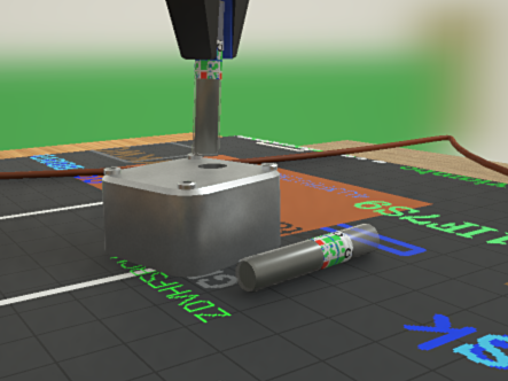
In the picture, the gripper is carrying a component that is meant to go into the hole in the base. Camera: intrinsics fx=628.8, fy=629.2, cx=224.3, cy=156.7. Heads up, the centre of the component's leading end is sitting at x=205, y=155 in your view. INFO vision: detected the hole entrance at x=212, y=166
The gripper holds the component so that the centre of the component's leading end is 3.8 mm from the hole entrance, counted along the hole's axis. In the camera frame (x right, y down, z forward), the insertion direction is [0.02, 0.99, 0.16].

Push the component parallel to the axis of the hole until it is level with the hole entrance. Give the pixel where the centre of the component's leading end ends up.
x=205, y=165
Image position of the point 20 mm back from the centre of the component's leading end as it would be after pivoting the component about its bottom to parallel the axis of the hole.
x=204, y=101
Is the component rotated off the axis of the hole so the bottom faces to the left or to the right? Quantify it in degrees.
left, 3.1°
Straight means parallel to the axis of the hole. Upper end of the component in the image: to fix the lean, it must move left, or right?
left
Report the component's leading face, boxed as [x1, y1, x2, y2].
[193, 154, 217, 156]
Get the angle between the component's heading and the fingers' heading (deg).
5.7°
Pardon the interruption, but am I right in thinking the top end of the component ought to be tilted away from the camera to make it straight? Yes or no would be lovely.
No
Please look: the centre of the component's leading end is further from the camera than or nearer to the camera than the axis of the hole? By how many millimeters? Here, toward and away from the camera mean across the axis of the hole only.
Unclear from this view: probably between 6.0 mm nearer and 4.0 mm further. A closer look or another angle would help.
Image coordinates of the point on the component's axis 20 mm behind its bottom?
x=207, y=100
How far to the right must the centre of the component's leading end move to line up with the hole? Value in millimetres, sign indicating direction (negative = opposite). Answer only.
2.5
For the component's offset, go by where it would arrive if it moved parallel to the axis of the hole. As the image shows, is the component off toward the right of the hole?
No
